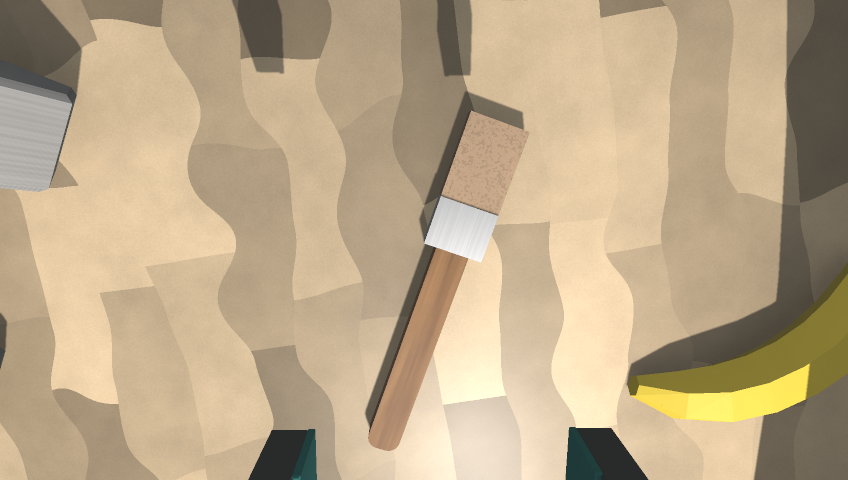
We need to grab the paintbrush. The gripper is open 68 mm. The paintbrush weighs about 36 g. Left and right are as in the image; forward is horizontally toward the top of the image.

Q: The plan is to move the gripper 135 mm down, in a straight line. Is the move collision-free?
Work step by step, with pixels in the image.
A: Path of the gripper's tip: (442, 467) to (425, 309)
Height above the table: 147 mm to 11 mm
Nothing is in the way.
Answer: Yes.
